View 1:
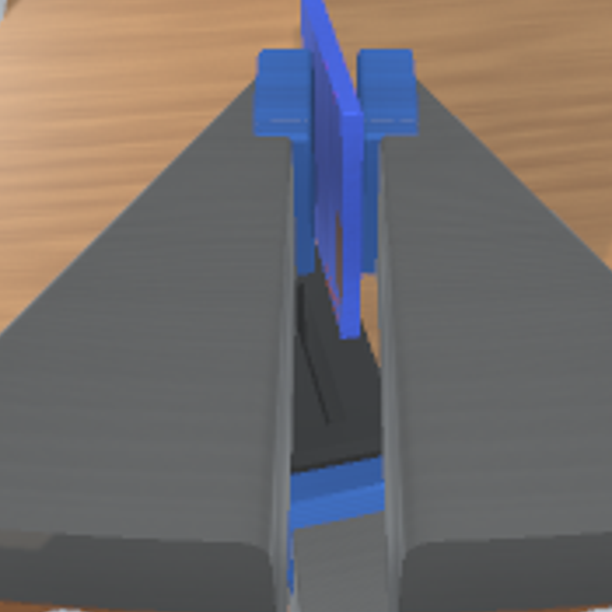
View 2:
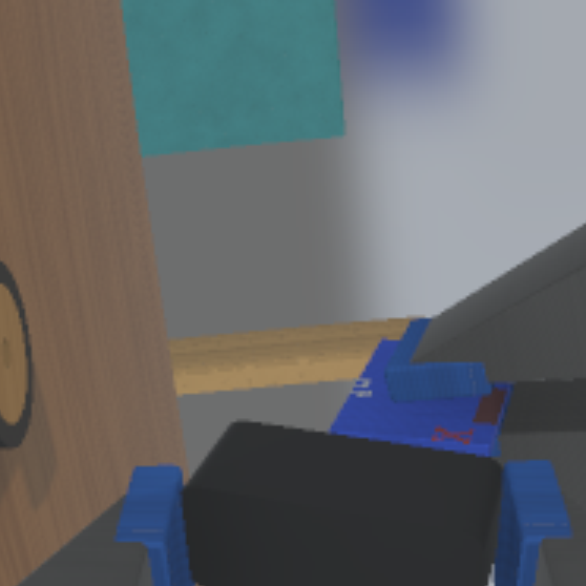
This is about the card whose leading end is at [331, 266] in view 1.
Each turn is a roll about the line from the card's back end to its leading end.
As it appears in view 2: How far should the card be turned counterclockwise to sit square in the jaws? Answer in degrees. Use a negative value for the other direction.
+11

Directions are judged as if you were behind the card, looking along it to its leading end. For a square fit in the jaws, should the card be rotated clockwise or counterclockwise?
clockwise

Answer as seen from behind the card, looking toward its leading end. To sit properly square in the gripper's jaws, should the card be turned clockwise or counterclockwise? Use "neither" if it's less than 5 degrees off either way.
clockwise
